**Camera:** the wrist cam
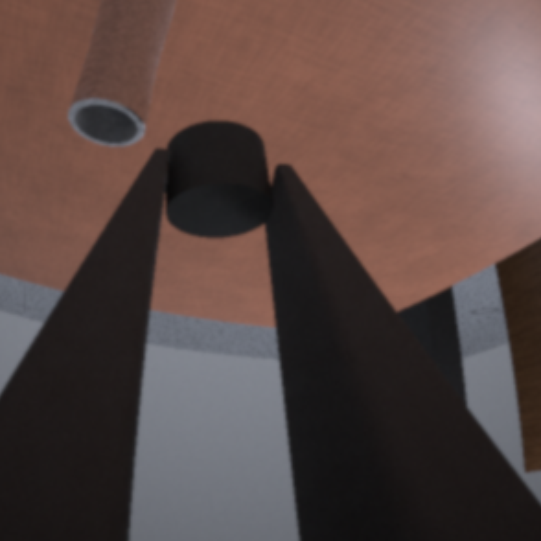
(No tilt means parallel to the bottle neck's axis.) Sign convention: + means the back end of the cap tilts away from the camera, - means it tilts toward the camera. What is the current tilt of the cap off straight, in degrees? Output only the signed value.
-6
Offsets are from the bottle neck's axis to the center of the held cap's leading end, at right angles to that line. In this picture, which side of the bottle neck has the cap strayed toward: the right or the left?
It has strayed toward the right.
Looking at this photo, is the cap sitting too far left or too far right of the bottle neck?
It's sitting too far right.
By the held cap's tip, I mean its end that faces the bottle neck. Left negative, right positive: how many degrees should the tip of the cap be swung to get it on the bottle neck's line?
6°
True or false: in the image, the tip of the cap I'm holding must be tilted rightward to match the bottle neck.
True
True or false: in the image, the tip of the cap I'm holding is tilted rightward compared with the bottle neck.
False
